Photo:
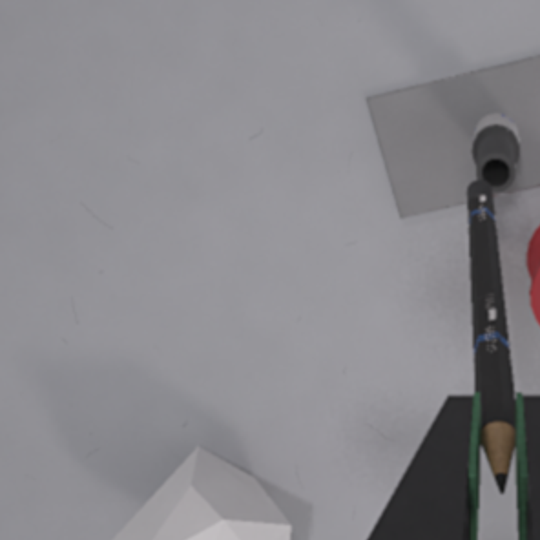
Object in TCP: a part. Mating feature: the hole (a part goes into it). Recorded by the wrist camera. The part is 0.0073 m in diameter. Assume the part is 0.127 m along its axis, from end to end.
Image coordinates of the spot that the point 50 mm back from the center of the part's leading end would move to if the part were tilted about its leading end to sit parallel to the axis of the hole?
(475, 243)
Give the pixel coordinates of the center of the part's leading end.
(479, 190)
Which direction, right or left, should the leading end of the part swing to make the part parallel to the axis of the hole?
right
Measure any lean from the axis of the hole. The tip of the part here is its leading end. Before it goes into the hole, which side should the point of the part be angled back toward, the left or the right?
It should be angled back toward the right.
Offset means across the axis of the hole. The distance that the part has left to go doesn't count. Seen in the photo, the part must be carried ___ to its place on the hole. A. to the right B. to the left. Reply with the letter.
A
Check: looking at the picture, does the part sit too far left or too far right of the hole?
Too far left
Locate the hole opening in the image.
(495, 172)
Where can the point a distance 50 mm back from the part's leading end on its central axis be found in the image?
(485, 269)
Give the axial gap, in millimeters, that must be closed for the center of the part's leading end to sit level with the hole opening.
Hard to tell from nearly end-on: probably 1 to 26 mm. A look from the side would settle it.
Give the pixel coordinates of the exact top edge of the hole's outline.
(495, 158)
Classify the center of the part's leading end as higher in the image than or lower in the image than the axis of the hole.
lower
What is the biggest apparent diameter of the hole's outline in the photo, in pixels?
29 px
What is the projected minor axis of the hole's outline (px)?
29 px
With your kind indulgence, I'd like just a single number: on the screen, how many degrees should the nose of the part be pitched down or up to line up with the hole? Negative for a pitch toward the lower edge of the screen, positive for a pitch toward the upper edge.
-7.2°
